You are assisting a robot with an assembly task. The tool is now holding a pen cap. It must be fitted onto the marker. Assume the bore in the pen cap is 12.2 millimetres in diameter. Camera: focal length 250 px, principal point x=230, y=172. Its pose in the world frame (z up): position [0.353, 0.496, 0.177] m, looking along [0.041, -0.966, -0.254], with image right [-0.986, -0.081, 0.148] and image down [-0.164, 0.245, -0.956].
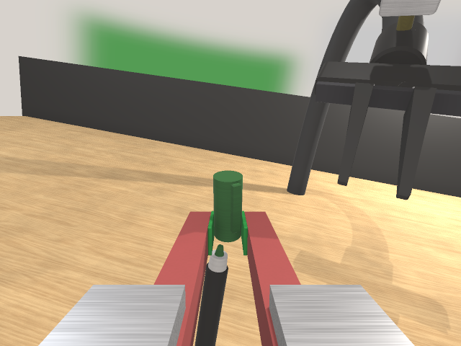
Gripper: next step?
Swing the pen cap's tail end 8° right and 8° away from the camera, pivoting on its lower end. Shift the pen cap 2.9 mm left and 2.6 mm away from the camera. Then guide it straight on.

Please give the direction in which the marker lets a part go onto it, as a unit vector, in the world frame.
[0.00, 0.00, -1.00]

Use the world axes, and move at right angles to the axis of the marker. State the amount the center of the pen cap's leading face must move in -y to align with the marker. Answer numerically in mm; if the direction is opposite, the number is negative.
2.5

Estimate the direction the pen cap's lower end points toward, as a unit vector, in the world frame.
[-0.13, -0.14, -0.98]

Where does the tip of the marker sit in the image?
x=220, y=245

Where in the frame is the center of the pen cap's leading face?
x=227, y=234

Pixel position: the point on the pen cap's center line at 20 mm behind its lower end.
x=227, y=201

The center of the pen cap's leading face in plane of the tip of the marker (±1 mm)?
No

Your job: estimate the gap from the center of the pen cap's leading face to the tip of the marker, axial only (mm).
9.2

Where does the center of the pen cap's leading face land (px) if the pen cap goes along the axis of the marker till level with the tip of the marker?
x=225, y=249
